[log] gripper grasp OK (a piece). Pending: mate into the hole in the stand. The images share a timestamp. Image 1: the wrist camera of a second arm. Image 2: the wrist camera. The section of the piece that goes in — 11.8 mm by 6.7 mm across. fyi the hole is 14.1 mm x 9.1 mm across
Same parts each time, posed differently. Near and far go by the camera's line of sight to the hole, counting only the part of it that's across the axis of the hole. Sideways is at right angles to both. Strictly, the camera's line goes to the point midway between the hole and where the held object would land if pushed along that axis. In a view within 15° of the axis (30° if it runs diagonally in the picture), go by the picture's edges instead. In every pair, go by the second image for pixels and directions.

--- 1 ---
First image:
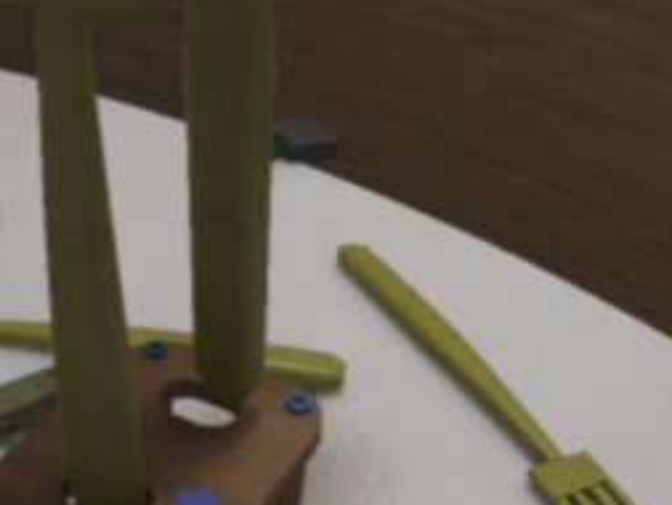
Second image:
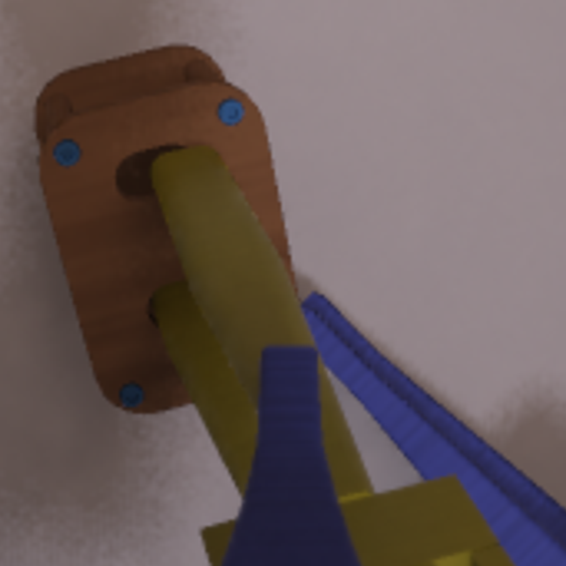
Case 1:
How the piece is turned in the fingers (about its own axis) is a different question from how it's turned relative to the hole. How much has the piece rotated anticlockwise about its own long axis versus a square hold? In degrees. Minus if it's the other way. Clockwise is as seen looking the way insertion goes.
8
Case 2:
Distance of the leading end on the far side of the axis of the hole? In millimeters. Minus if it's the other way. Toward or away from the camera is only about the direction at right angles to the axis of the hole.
-0.7
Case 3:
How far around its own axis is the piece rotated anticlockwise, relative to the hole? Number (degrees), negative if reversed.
-3
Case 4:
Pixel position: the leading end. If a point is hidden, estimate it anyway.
[183, 162]
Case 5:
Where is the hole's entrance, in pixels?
[156, 174]
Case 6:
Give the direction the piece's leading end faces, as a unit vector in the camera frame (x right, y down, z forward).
[-0.23, -0.37, 0.90]

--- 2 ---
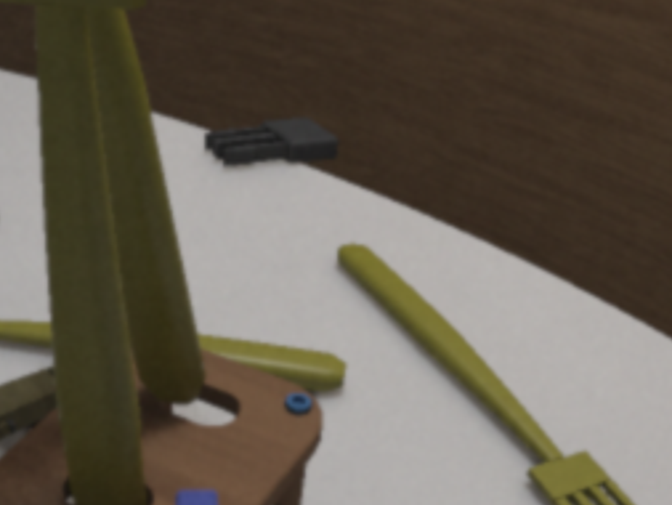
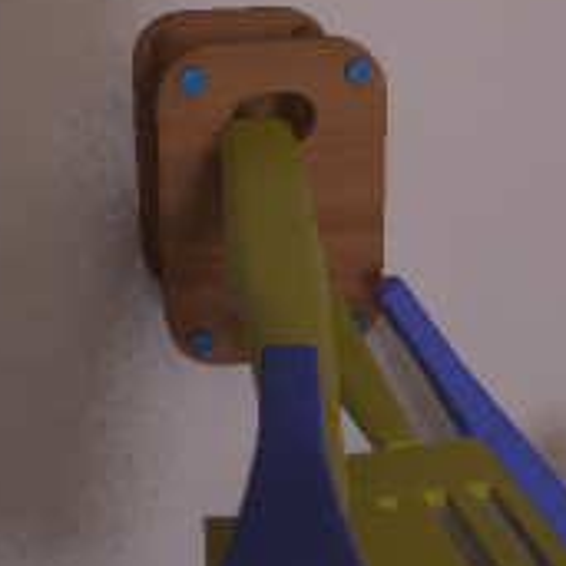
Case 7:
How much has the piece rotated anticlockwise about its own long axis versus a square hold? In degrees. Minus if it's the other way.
0
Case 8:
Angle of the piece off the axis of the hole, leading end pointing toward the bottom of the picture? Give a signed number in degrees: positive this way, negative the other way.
-4
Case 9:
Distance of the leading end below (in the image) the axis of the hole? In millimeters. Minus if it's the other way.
1.4
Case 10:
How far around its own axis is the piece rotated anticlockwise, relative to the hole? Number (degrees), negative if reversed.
0
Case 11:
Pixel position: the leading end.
[255, 130]
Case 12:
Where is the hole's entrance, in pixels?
[274, 119]
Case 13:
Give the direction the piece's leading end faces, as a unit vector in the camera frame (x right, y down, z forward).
[-0.09, -0.43, 0.90]

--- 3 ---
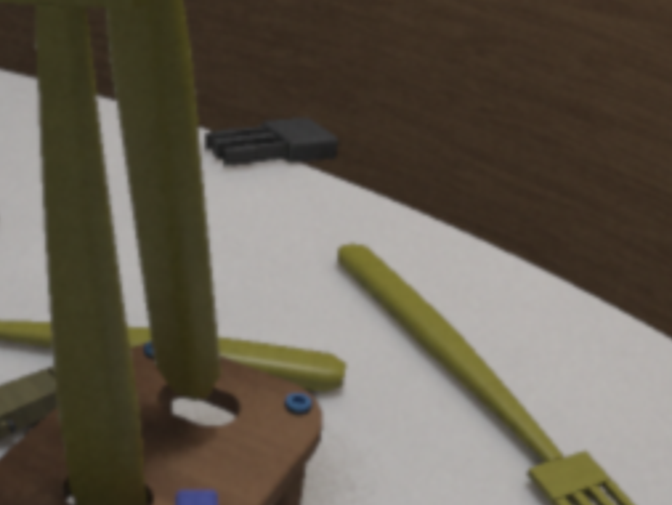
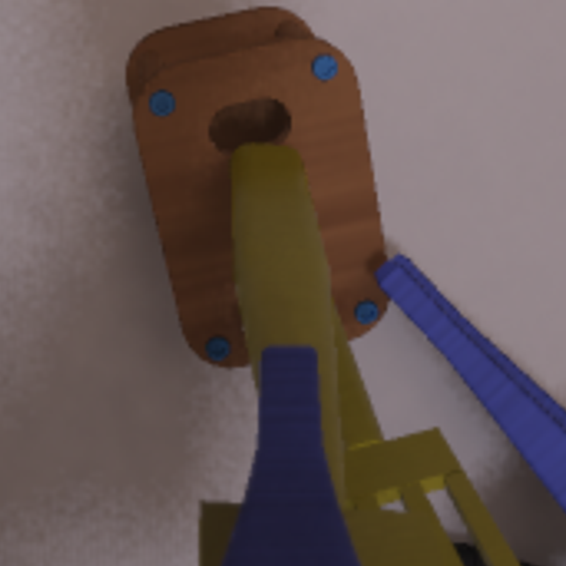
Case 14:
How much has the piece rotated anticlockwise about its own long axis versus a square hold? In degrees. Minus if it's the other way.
-6
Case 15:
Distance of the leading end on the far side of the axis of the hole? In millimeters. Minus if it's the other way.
4.1
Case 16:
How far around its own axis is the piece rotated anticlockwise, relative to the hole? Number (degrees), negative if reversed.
-16
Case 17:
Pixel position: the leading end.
[265, 157]
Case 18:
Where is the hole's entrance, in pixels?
[250, 127]
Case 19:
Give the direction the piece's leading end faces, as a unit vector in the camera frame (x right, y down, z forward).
[-0.07, -0.38, 0.92]

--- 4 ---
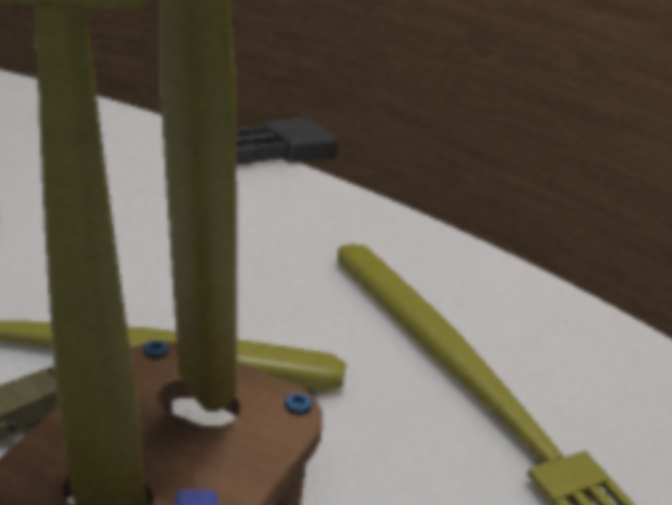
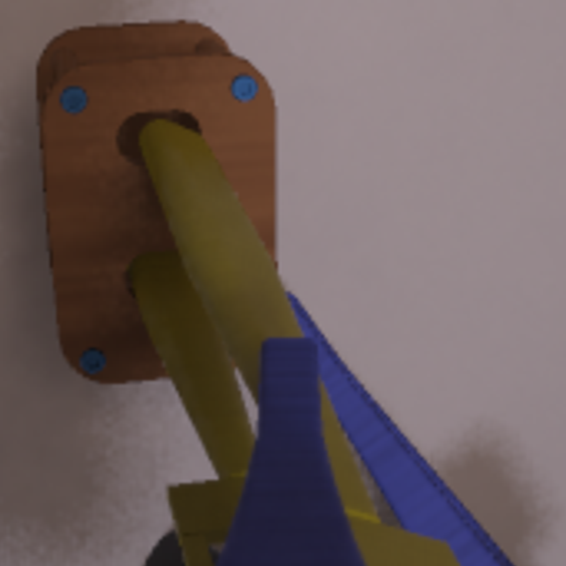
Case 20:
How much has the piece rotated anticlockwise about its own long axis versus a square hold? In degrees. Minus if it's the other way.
-28
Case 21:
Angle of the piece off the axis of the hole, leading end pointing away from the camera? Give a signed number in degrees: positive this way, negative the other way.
-3
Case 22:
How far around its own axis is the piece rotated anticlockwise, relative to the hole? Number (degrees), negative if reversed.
-28
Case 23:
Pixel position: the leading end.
[170, 137]
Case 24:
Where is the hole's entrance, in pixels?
[159, 137]
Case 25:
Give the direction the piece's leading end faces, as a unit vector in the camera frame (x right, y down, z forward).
[-0.25, -0.42, 0.87]

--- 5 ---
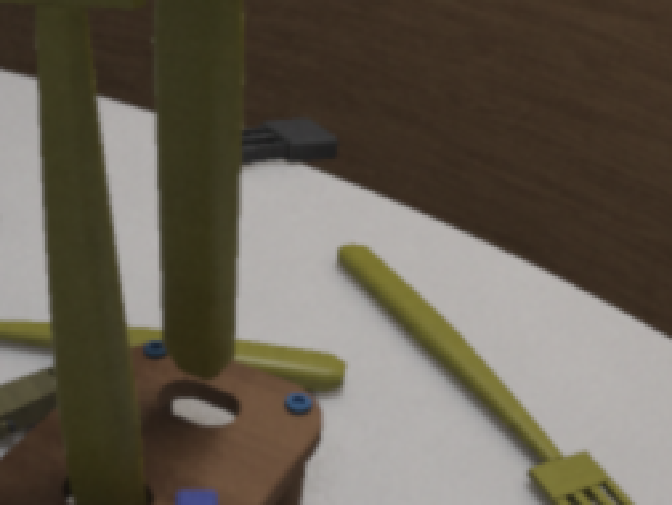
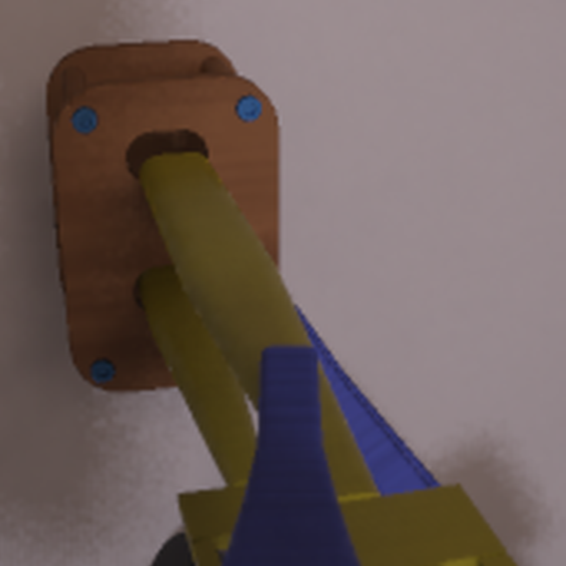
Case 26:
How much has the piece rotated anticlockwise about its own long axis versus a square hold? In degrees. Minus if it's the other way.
0
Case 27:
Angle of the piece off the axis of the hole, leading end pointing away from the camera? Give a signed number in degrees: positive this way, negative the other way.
0
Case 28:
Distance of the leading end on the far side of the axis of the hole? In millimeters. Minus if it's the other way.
0.0
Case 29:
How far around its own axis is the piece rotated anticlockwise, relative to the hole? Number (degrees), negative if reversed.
0
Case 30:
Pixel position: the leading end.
[172, 167]
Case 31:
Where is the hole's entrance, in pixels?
[167, 156]
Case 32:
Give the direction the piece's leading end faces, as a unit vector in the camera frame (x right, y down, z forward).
[-0.25, -0.36, 0.90]
